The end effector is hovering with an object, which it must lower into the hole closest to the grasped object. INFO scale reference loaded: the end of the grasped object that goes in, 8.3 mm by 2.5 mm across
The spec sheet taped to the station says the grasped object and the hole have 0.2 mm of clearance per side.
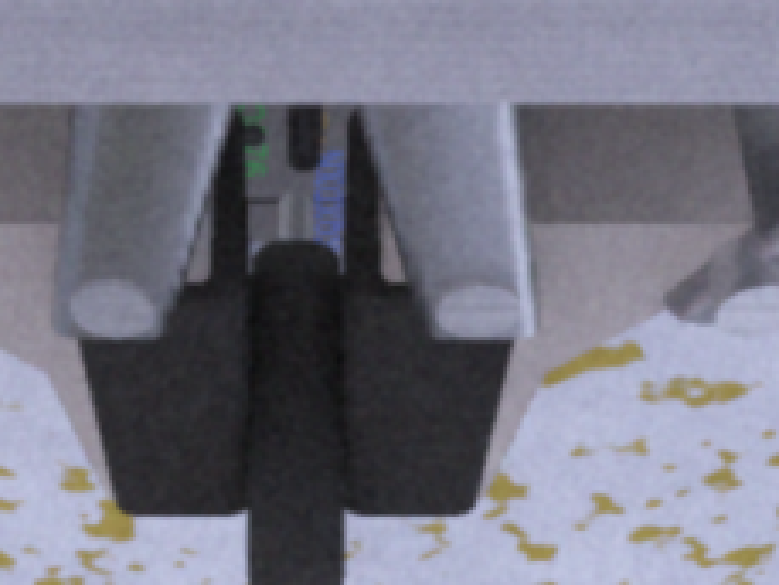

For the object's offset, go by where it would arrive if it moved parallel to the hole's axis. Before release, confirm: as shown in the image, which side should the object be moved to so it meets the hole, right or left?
Right
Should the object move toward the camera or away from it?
away
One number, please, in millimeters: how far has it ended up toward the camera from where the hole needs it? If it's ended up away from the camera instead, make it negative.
+1 mm
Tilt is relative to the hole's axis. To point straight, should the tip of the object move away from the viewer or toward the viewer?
away
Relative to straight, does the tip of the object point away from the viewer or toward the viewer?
toward
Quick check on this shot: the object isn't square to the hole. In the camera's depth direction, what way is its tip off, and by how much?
Toward the camera, 2°
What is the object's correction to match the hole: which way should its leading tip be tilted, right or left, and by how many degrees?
Left, 2 degrees
